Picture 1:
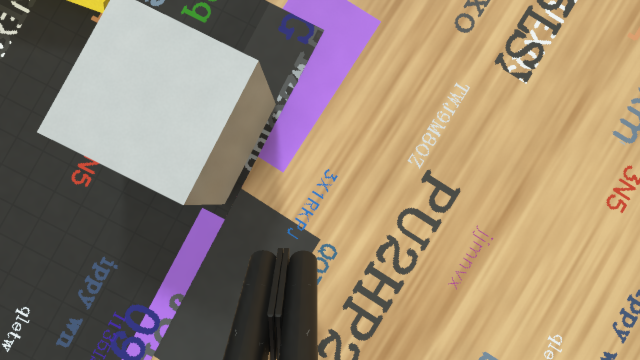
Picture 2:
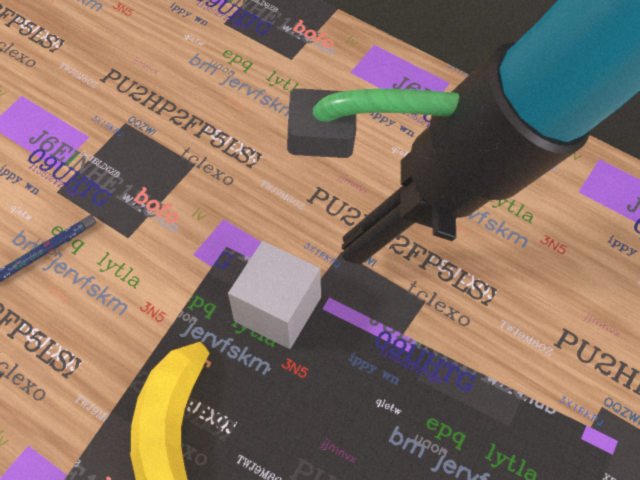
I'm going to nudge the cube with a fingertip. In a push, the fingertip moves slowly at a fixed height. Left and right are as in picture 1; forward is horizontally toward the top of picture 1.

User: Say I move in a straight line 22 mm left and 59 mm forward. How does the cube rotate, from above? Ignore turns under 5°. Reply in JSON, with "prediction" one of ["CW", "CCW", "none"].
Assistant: {"prediction": "CCW"}

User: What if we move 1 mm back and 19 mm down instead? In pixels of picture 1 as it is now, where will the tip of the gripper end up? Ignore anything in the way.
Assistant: (288, 263)
